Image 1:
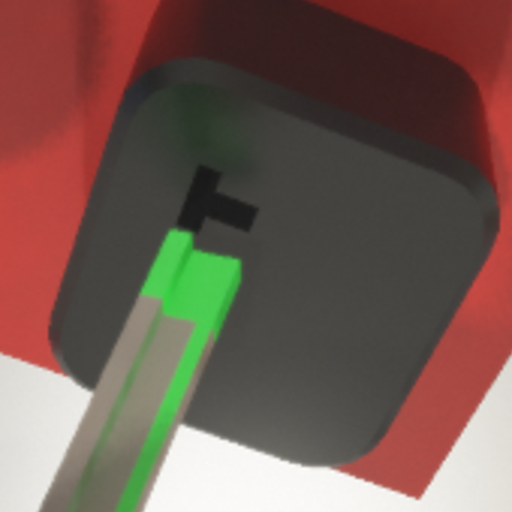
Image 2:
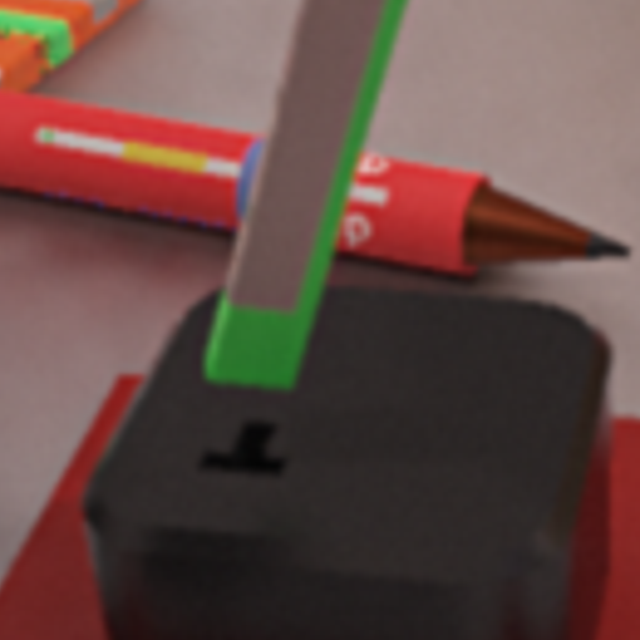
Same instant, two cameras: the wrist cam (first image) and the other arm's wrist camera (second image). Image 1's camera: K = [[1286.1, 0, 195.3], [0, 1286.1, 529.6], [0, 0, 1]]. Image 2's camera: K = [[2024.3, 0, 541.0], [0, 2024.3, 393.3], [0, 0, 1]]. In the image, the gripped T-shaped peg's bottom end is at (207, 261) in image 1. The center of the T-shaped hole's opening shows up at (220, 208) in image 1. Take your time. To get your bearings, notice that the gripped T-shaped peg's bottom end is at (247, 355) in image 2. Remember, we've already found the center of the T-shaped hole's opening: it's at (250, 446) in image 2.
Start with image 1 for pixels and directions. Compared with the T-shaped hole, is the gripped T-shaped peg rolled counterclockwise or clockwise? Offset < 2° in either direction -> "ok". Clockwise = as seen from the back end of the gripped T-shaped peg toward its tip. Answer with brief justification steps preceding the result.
Across its tip, its midline runs from (173, 254) to (241, 268)
Matched to the T-shaped hole, that would run from (174, 246) to (239, 275)
So it's rolled about 18° counterclockwise
Final answer: Counterclockwise
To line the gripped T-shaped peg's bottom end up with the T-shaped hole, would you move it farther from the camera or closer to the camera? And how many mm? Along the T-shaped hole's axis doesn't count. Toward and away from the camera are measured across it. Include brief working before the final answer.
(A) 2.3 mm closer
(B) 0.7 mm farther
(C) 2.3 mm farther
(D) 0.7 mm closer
Image 1: tip at (207, 261), T-shaped hole at (220, 208)
Image 2: tip at (247, 355), T-shaped hole at (250, 446)
Let g be the gap along the axis, d the offset away from image 1's camera, and s the offset to the right in image 1
s ≈ -0.3 mm
In image 1 it looks 5.3 mm out along the axis: 0.46 g + 0.89 d = 5.3
In image 2 it looks 7.8 mm out along the axis: 0.8 g - 0.11 d + 0.59 s = 7.8
Solving: g = 10.1 mm, d = 0.7 mm
Final answer: D
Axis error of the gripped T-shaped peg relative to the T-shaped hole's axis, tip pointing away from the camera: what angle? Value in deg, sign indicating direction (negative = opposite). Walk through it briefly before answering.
If it were straight, the gripped T-shaped peg would be seen about 30° from end-on
It's seen about 48° from end-on
Its back end leans 48 - 30 = 18° farther from the camera, so its tip points closer to the camera
Final answer: -18
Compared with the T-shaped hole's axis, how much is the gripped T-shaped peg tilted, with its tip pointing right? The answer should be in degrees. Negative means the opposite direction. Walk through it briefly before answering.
Tip at (207, 261)
30 mm back along its center line: (102, 498)
If it were straight, that would be at (170, 443)
The difference has a component of 57.3 px left
At about 11.8 px/mm, that's 57.3 / 11.8 = 4.9 mm
Its back end leans asin(4.9 / 30) = 9° that way, so its tip points right
Final answer: 9
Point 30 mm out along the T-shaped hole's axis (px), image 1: (188, 368)
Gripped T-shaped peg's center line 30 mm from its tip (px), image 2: (322, 84)
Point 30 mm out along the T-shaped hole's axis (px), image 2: (214, 148)
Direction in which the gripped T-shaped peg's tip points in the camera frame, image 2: [-0.29, 0.67, 0.68]
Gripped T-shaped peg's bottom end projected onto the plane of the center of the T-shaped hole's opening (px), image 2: (258, 448)
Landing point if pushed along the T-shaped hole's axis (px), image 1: (216, 213)
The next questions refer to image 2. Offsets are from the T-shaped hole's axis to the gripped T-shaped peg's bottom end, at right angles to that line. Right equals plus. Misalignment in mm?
0.7 mm
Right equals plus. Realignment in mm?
-0.7 mm
